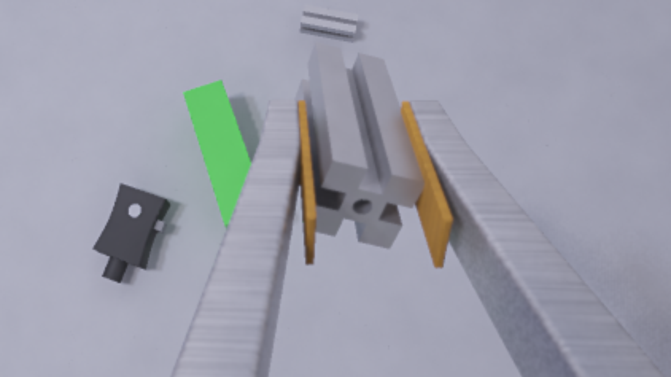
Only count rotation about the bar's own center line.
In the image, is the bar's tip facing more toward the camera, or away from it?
Away
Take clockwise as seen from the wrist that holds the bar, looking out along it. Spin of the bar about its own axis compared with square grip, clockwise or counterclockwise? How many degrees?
Clockwise, 16.0 degrees
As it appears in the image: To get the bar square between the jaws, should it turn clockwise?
No
